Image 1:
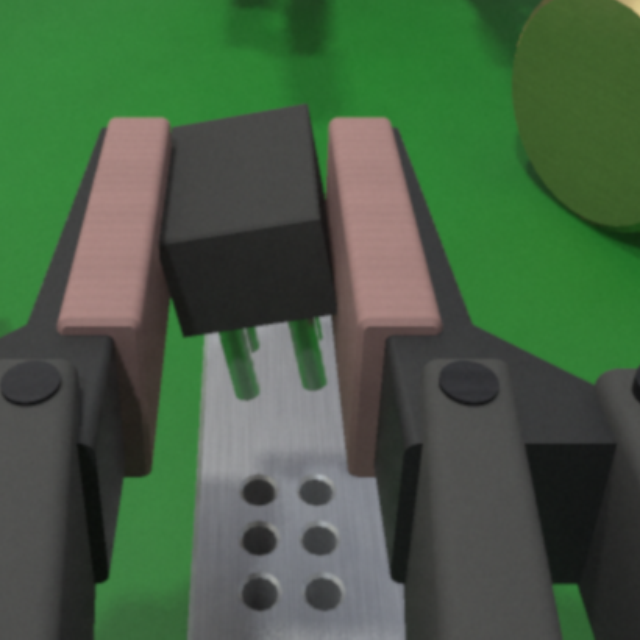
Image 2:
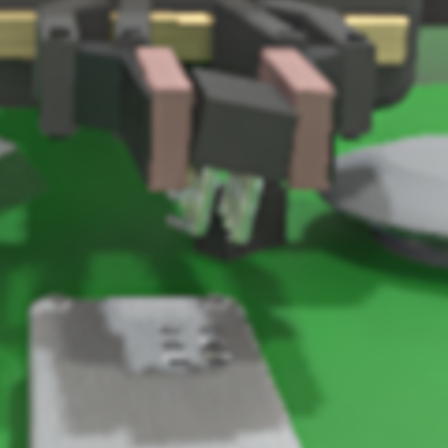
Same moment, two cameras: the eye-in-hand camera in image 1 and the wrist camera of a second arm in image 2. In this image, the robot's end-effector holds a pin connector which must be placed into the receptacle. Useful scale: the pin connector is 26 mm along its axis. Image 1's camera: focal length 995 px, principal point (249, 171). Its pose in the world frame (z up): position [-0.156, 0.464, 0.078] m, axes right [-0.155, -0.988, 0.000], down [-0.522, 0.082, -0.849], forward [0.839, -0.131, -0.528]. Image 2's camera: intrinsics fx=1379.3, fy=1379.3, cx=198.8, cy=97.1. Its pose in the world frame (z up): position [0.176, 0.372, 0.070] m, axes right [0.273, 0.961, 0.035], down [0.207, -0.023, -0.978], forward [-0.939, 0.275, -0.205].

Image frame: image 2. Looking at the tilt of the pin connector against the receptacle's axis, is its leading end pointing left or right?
Left
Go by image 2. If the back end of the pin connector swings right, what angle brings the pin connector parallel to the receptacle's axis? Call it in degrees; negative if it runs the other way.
-11
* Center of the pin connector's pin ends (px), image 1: (279, 341)
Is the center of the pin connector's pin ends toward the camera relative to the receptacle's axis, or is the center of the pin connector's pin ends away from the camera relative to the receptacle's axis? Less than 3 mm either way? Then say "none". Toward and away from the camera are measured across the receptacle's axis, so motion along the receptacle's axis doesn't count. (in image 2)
Toward
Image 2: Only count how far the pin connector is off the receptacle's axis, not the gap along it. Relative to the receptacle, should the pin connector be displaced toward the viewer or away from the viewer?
Away from the viewer
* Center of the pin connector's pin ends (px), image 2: (211, 221)
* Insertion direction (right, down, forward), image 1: [0.00, 0.85, 0.53]
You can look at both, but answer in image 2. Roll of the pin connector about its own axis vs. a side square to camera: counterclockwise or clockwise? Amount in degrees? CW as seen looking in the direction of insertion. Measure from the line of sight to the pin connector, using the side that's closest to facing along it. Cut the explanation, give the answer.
11° counterclockwise
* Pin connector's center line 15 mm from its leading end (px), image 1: (256, 245)
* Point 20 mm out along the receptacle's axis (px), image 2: (197, 247)
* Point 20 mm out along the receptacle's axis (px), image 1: (292, 431)
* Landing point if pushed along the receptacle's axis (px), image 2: (206, 359)
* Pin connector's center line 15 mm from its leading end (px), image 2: (230, 146)
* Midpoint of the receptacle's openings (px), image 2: (193, 343)
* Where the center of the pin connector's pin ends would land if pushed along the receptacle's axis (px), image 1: (276, 491)
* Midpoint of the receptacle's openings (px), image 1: (289, 538)
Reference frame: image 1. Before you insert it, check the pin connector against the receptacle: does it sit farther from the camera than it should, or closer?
Farther
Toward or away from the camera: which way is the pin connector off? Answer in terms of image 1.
Away from the camera
